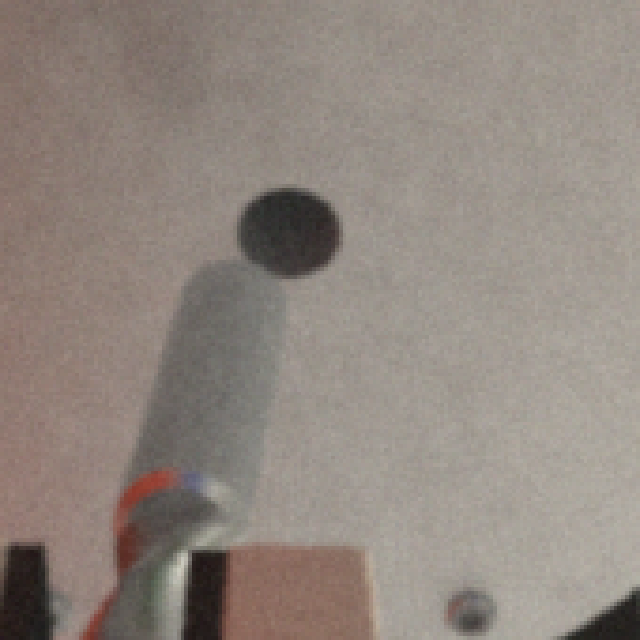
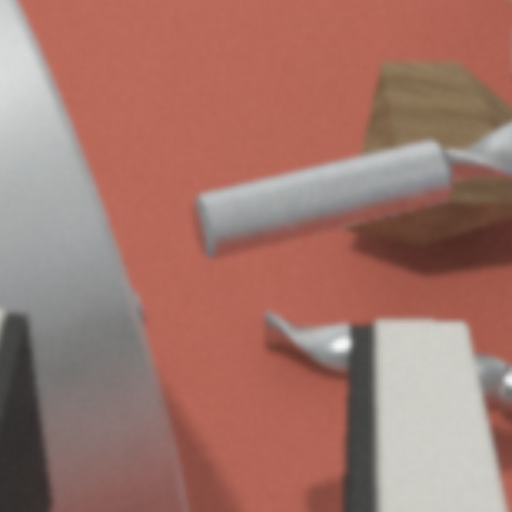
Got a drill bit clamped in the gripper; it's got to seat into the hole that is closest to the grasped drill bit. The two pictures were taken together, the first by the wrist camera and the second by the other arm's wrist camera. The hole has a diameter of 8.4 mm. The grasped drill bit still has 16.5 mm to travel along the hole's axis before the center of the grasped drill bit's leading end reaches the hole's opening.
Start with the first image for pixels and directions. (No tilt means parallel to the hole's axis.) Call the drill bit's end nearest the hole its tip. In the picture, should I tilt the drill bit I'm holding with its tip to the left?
Yes

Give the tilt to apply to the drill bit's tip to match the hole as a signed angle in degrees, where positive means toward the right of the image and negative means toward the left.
-3°

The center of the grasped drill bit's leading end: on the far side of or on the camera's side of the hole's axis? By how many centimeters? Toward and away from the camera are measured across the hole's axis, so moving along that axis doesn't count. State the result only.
0.3 cm to the camera's side

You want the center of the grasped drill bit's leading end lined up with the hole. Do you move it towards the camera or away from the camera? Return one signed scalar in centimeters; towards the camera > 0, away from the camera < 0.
-0.3
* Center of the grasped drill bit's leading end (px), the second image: (198, 228)
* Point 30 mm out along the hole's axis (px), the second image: (283, 152)
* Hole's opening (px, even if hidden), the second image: (56, 238)
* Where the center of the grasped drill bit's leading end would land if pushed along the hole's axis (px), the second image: (71, 278)
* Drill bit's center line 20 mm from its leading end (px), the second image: (352, 191)

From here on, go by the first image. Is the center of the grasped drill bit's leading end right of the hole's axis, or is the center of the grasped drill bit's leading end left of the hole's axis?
Left

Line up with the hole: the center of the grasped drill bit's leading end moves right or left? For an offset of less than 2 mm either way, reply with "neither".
Right
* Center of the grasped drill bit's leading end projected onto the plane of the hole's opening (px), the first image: (245, 192)
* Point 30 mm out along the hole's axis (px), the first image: (275, 459)
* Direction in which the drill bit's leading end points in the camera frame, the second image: [-0.95, 0.20, -0.25]
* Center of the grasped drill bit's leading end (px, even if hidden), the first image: (234, 305)
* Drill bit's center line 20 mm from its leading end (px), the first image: (202, 437)
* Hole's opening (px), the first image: (289, 233)

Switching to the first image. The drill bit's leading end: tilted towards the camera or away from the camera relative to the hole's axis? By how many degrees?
7° away
